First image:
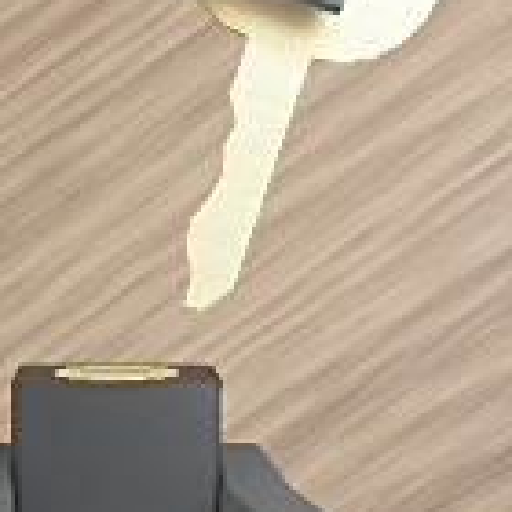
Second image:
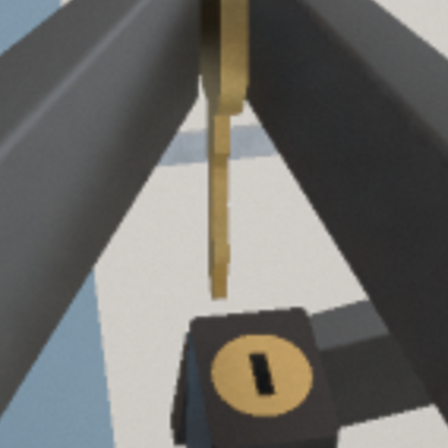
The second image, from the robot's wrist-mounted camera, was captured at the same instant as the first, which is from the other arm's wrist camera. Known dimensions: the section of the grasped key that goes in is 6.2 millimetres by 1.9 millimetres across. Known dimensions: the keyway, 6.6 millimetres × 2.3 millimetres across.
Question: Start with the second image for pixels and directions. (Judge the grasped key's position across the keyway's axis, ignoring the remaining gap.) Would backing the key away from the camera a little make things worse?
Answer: Yes
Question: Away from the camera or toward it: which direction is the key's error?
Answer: Away from the camera.
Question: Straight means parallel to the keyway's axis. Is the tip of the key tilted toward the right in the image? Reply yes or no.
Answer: yes
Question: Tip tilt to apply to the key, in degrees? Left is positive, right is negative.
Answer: +2.8°
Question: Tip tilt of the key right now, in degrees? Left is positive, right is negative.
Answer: -2.8°
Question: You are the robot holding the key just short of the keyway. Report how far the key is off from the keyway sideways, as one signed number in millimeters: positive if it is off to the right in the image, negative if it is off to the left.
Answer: -5.8 mm
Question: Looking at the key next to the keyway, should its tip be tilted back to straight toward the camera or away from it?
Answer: Its tip should be tilted back away from the camera.
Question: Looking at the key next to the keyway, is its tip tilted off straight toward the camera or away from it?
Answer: Its tip is tilted off toward the camera.
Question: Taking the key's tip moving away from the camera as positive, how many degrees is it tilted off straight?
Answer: -17.8°
